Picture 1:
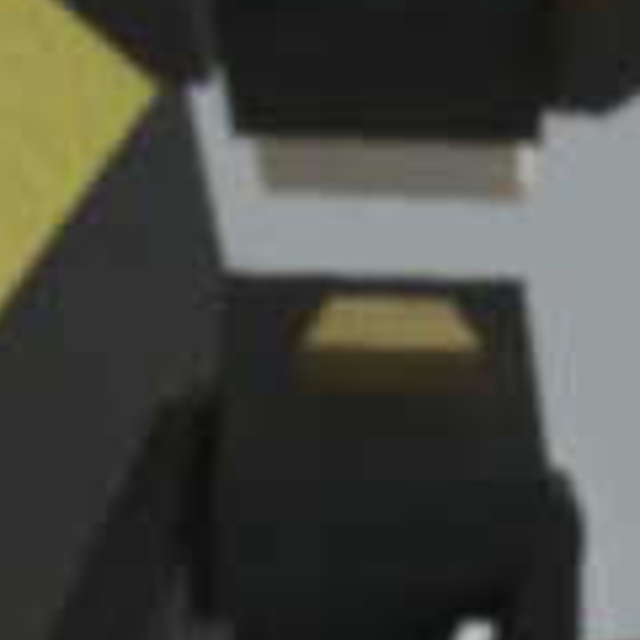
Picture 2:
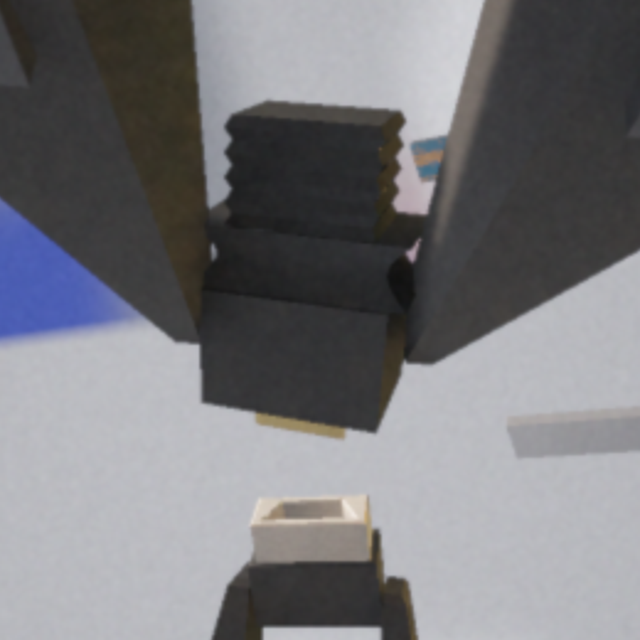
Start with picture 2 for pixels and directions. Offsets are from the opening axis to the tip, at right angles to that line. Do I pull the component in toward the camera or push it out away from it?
Push it out away from the camera, 3.6 mm.
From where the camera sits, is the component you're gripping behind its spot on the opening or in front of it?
In front
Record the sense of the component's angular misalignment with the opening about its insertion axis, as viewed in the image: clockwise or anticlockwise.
clockwise
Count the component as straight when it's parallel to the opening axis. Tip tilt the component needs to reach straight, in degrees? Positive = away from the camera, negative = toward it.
-4°
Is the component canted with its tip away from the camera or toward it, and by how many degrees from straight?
Tip away from the camera, 4°
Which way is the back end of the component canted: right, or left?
It's canted right.
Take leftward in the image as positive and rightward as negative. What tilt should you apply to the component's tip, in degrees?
-9°
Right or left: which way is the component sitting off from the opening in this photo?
right
